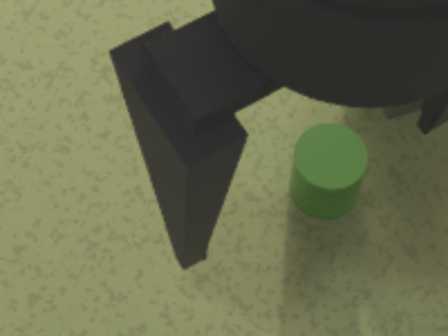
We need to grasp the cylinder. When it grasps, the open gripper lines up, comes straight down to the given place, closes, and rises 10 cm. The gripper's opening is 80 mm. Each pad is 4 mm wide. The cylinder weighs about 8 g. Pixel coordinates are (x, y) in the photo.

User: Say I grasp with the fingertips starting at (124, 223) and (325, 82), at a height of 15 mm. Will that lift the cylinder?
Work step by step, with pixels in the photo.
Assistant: Way in: clear.
Between the pads: nothing. They close 10 mm to the side of it.
Answer: No.
